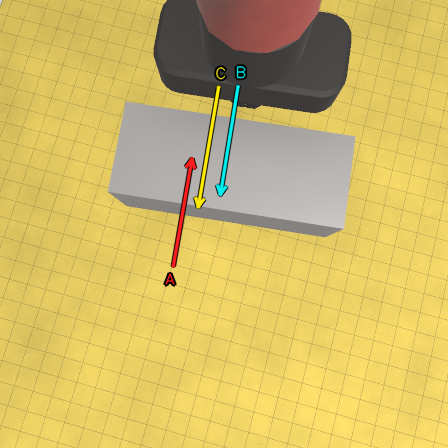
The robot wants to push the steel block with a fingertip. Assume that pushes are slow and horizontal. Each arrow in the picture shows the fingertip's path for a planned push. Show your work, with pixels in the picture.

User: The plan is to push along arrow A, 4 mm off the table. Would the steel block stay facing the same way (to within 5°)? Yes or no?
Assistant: Center of mass: (231, 173)
Path: (173, 265) to (191, 159)
Looking along the push, its line passes 32 mm left of the center of mass.
Pushing on the left turns it clockwise.
Answer: No
